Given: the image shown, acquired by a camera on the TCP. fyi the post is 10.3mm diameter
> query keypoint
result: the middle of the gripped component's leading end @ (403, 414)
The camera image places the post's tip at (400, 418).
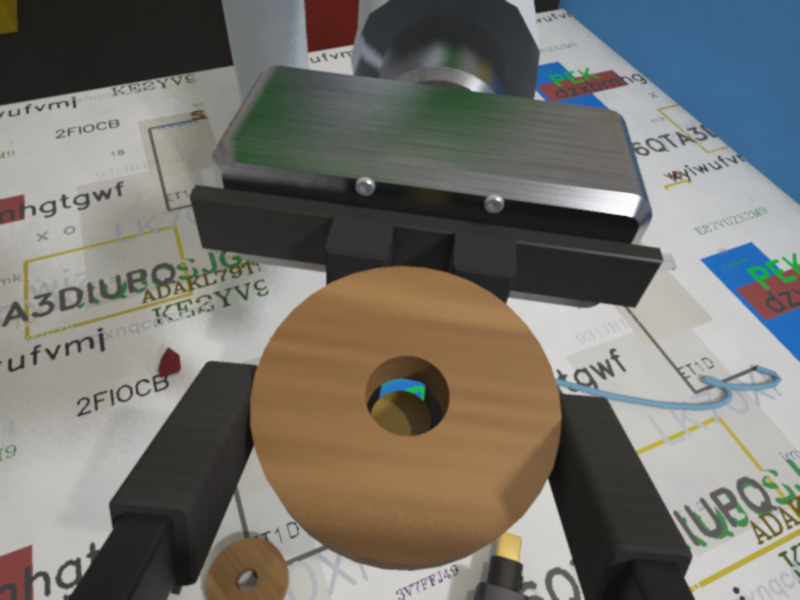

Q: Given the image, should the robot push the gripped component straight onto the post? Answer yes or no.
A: Yes. It's lined up and straight, so slide it straight on.

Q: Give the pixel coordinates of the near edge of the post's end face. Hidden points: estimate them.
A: (395, 448)

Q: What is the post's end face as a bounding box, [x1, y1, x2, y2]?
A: [370, 390, 430, 448]

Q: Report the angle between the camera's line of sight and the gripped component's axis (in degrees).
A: 19.4 degrees

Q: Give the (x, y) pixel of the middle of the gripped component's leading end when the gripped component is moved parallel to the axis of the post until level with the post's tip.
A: (403, 417)

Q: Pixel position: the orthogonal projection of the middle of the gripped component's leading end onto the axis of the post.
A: (401, 415)

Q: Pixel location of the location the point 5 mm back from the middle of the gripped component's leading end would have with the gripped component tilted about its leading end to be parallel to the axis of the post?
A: (405, 404)
